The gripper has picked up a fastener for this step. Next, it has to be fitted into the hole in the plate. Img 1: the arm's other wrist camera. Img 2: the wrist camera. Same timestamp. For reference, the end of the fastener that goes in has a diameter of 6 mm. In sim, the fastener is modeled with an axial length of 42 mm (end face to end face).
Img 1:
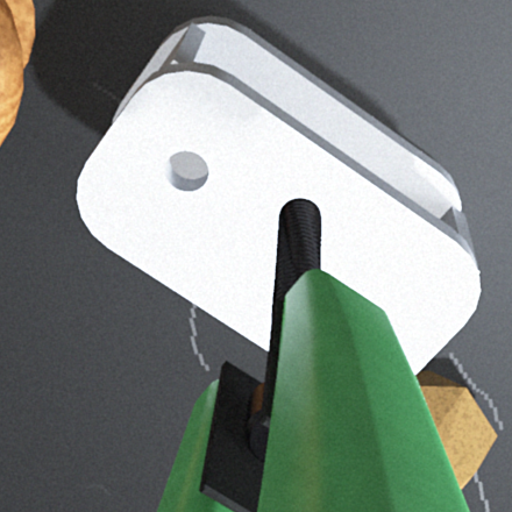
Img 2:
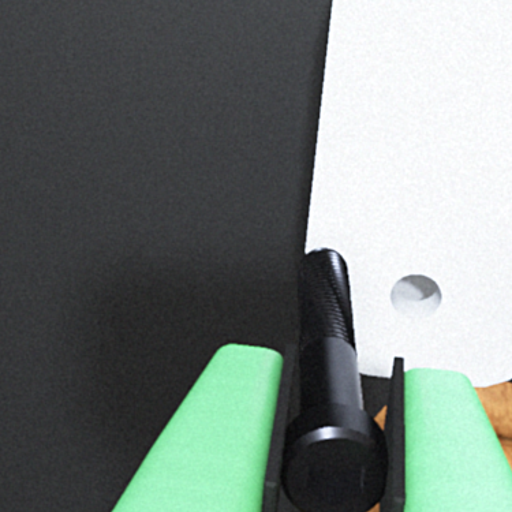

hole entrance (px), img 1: (186, 171)
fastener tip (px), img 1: (300, 215)
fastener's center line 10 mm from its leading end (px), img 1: (298, 256)
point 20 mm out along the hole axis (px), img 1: (167, 229)
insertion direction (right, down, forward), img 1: [0.08, -0.41, 0.91]
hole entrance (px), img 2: (415, 296)
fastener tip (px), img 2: (323, 269)
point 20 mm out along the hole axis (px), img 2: (418, 377)
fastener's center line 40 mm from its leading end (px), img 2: (334, 463)
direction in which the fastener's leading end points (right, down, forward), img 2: [0.00, -0.35, 0.94]
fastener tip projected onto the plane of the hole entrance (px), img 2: (331, 198)
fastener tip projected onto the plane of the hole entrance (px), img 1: (304, 157)
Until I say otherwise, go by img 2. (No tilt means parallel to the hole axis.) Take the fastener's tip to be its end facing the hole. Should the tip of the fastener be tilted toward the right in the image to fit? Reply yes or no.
yes
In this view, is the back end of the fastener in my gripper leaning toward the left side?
No
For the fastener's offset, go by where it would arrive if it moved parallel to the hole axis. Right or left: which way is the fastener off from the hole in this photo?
It's off to the left.
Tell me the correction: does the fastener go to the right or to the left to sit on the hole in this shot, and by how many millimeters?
To the right, 11.7 millimeters
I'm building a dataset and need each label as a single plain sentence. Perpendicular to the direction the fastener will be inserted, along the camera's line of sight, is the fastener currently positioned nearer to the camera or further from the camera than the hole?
It is positioned nearer to the camera.
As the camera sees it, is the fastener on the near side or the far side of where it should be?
the near side
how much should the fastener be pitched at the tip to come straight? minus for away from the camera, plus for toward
+4°
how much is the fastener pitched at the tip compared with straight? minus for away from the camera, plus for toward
-4°
